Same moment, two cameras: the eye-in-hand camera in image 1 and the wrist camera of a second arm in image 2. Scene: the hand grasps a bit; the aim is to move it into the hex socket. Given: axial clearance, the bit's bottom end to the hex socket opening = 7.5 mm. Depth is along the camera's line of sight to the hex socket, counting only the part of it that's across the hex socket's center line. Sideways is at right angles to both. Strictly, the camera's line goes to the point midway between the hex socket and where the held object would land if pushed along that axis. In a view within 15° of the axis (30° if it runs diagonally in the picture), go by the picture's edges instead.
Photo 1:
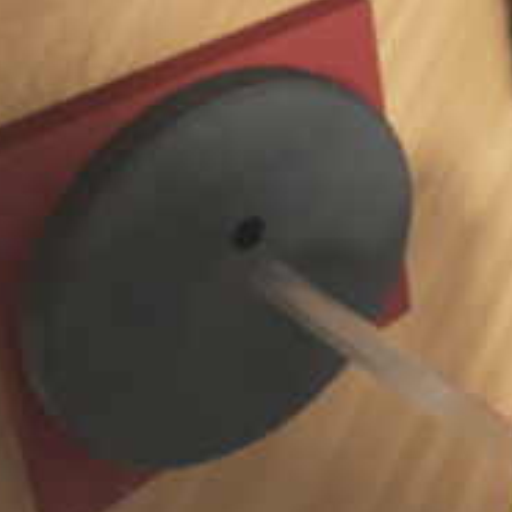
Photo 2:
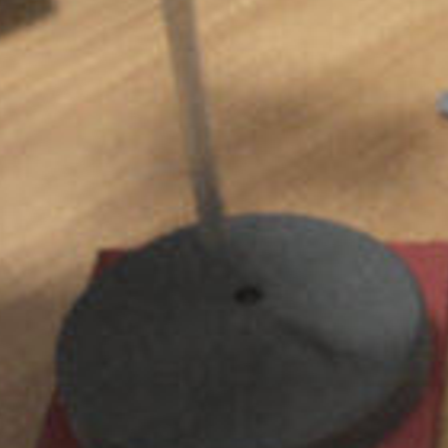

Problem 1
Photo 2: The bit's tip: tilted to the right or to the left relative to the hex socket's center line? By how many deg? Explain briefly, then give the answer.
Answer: Tip at [216, 241]
20 mm back along its center line: [190, 81]
If it were straight, that would be at [182, 83]
The difference has a component of 8.2 px to the right
At about 9.68 px/mm, that's 8.2 / 9.68 = 0.8 mm
Its back end leans asin(0.8 / 20) = 2° that way, so its tip points to the left
Answer: left, 2°

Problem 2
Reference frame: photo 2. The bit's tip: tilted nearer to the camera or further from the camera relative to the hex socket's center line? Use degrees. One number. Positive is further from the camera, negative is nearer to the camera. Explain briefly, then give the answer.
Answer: If it were straight, the bit would be seen about 54° from end-on
It's seen about 55° from end-on
Its back end leans 55 - 54 = 1° further from the camera, so its tip points nearer to the camera
Answer: -1
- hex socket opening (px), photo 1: [248, 233]
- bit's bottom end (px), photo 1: [265, 274]
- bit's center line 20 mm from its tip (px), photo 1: [387, 360]
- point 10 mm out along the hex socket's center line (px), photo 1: [299, 273]
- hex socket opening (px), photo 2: [247, 294]
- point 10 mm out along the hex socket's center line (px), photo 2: [233, 222]
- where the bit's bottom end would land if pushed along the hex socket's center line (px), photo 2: [227, 294]
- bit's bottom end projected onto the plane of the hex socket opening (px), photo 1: [228, 244]

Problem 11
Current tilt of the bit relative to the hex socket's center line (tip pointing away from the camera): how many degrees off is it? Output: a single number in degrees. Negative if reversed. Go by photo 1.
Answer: 0
